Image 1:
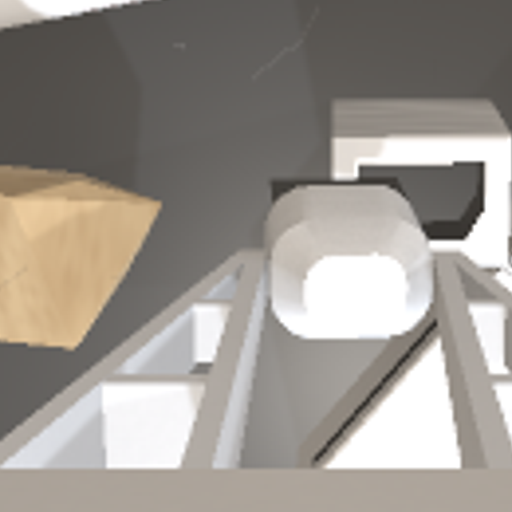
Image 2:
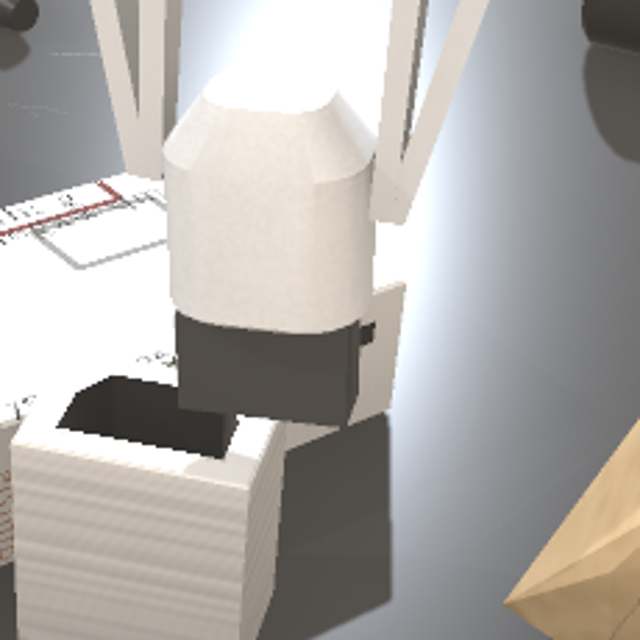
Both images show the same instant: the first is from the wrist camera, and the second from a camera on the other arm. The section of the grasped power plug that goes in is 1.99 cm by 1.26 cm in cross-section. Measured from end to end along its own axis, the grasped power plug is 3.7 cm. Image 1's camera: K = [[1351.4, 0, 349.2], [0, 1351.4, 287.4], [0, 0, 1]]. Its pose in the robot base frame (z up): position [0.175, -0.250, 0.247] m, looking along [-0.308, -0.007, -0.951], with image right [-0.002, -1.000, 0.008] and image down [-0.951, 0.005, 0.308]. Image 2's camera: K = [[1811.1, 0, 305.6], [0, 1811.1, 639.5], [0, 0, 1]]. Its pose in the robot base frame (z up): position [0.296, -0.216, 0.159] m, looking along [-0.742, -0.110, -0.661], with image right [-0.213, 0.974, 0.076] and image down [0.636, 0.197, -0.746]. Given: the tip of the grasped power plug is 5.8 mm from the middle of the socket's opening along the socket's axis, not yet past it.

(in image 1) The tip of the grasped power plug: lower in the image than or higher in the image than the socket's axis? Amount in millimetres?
0.8 mm lower
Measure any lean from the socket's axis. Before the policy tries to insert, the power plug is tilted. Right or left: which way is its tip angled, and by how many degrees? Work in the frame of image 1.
Left, 4.8 degrees
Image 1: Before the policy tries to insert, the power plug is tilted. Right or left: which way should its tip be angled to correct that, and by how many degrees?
Right, 4.8 degrees
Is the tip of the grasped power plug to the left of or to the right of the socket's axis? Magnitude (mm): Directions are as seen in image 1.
14.4 mm left
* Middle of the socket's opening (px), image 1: (421, 202)
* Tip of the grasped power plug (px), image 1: (333, 216)
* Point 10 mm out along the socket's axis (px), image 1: (425, 218)
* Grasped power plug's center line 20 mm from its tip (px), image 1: (344, 254)
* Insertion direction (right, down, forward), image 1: [-0.01, -0.31, 0.95]
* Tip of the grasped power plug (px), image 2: (274, 391)
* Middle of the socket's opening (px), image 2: (154, 413)
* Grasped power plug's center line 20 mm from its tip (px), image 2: (272, 237)
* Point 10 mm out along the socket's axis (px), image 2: (156, 342)
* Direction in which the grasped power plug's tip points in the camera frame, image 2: [0.00, 0.77, 0.64]
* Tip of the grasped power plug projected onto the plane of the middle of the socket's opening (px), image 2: (271, 432)
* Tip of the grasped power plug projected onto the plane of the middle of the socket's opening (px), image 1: (333, 207)
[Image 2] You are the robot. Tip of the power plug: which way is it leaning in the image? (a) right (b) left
a
